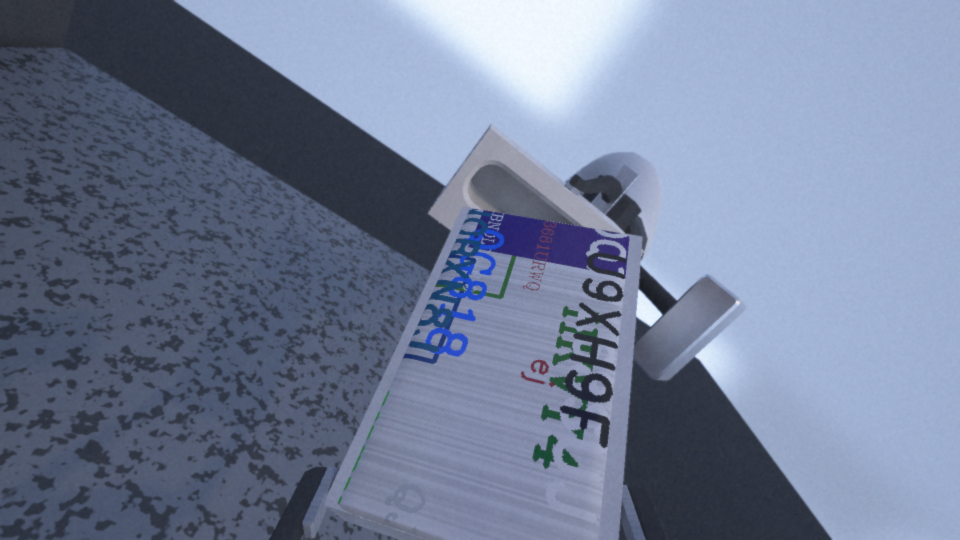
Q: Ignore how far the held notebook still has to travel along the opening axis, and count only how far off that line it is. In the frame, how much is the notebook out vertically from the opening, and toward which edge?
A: 3 mm, toward the top edge
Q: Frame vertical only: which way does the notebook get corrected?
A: Toward the bottom
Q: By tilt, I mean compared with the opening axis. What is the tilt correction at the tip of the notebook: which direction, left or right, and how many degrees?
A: Left, 15°
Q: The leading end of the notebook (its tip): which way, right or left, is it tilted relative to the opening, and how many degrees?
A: Right, 15°
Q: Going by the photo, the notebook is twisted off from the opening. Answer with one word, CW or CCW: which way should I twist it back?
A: CW
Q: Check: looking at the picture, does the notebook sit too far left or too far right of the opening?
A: Too far right
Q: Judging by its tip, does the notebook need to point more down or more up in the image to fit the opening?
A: down
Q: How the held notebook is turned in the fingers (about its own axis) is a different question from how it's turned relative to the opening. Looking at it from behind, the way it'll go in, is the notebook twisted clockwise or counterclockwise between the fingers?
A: counterclockwise
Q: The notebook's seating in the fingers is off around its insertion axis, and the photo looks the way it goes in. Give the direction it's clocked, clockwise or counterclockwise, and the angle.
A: counterclockwise, 4°
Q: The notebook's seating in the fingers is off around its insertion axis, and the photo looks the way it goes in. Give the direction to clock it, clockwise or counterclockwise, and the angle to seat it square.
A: clockwise, 4°
